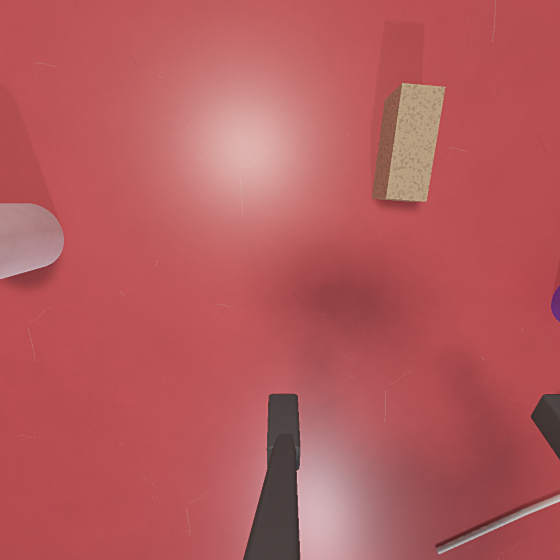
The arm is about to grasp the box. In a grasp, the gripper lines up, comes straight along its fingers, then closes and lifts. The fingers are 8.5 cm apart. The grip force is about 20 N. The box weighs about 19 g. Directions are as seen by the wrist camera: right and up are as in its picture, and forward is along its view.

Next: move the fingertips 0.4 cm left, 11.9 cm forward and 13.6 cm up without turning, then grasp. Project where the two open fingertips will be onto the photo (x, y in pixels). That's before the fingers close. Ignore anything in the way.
[283, 147] and [407, 147]

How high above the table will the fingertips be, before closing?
2.4 cm

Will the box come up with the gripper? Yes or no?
No
